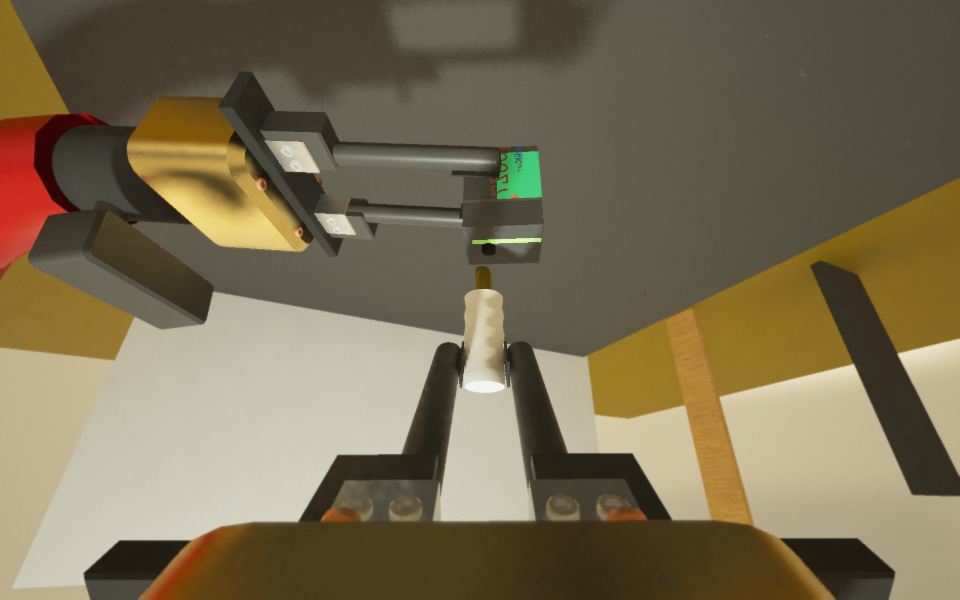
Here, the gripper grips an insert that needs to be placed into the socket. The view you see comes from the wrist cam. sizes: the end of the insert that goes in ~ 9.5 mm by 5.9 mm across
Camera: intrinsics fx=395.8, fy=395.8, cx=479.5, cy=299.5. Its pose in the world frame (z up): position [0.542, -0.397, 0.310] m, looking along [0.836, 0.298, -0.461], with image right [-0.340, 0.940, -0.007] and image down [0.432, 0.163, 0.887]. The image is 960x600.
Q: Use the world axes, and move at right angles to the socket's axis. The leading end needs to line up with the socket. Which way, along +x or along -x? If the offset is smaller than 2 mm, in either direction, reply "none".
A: none
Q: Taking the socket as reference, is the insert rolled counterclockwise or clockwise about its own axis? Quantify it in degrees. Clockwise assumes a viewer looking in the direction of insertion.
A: counterclockwise, 12°
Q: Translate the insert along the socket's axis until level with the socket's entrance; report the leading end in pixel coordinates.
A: (483, 250)
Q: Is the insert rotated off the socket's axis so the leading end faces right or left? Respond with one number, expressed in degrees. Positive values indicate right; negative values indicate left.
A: -1
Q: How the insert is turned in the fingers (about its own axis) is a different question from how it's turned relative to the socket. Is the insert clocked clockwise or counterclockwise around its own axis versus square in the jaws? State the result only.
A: counterclockwise
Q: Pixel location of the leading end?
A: (483, 271)
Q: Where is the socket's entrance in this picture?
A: (488, 249)
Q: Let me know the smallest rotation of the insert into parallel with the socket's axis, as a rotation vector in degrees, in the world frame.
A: [0, 1, 0]
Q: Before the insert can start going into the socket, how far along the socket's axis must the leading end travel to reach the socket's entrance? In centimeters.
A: 1.06 cm
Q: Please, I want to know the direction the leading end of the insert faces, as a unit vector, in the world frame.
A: [0.01, -0.01, -1.00]
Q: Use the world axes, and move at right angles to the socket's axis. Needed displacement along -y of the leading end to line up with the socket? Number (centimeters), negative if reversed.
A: -0.18
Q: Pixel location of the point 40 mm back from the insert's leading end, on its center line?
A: (484, 363)
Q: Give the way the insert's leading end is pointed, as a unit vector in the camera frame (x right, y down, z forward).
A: [0.00, -0.89, 0.46]
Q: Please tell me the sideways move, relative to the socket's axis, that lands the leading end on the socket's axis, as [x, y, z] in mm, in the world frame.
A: [-1.4, 1.8, 0.0]
